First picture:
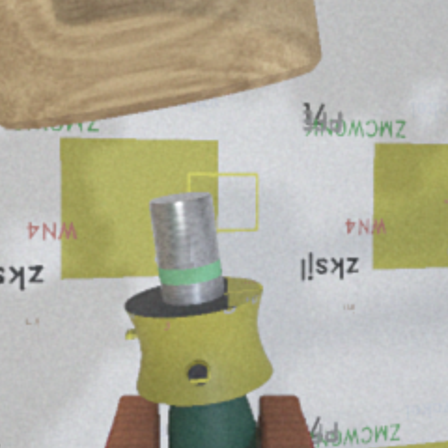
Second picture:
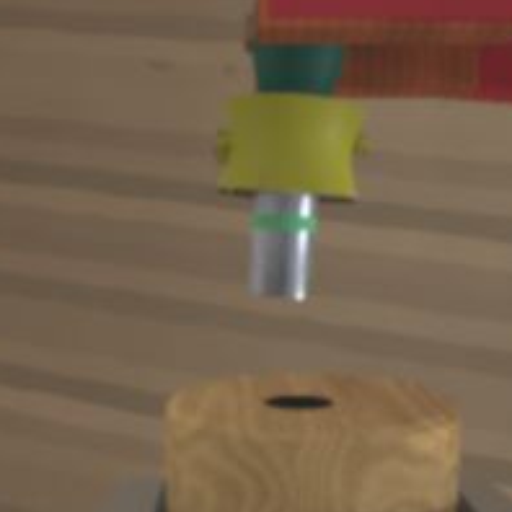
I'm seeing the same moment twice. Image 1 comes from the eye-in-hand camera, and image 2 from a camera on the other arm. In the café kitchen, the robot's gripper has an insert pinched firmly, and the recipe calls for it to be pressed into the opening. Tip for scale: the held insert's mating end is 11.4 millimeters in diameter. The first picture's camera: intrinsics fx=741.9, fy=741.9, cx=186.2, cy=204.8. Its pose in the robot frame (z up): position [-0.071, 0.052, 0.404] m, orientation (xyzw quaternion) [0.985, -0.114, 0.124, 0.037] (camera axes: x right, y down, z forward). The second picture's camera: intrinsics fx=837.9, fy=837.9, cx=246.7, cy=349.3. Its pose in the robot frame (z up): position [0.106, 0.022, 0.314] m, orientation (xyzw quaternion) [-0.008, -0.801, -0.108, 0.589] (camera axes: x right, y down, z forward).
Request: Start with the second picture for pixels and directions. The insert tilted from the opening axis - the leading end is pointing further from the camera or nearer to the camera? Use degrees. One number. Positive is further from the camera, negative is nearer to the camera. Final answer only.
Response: -3

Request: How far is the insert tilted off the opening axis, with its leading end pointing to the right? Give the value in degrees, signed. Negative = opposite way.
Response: -4

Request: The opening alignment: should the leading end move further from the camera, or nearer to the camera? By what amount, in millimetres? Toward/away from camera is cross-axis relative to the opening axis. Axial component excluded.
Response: 4.5 mm nearer

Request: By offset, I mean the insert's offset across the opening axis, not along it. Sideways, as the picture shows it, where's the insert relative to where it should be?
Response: Too far left

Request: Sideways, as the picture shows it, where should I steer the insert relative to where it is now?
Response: Further right

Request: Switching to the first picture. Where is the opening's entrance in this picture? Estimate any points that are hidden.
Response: (185, 90)

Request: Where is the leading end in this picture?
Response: (179, 197)

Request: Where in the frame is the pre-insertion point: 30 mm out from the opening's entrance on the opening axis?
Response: (217, 258)

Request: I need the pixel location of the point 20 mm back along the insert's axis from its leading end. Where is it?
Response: (194, 304)

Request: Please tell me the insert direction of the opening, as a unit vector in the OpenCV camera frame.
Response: [-0.18, -0.96, -0.21]

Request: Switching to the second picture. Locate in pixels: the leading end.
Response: (278, 296)

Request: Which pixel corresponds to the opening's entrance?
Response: (298, 402)

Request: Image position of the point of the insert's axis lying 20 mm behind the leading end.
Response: (287, 185)

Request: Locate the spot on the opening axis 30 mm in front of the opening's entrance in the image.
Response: (300, 234)

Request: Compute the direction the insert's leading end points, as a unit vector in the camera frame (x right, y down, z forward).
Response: [-0.08, 0.99, 0.10]

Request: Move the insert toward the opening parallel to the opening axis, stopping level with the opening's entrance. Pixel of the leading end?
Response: (277, 396)

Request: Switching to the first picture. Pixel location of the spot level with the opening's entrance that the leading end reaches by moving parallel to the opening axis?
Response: (159, 93)

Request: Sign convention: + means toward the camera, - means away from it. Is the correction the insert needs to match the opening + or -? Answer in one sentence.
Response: The correction is +.
